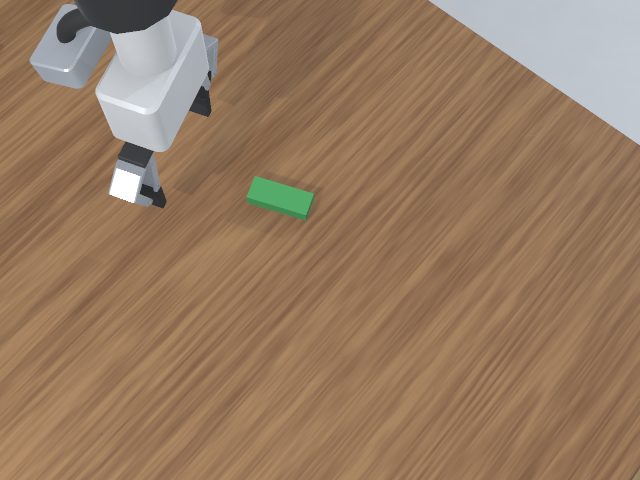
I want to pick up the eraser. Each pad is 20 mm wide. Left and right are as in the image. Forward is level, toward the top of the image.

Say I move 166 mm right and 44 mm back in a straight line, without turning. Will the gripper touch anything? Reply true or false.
false
